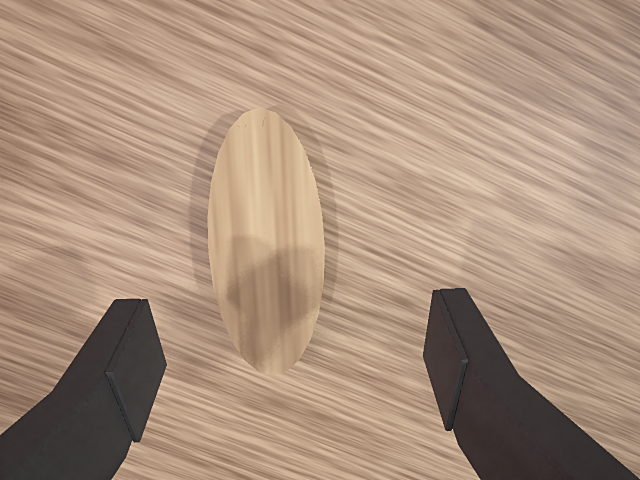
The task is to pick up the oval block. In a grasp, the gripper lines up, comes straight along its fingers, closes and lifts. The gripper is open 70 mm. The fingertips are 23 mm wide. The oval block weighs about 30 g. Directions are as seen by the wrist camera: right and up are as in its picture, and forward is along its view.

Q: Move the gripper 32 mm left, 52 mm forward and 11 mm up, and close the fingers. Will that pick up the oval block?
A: No.
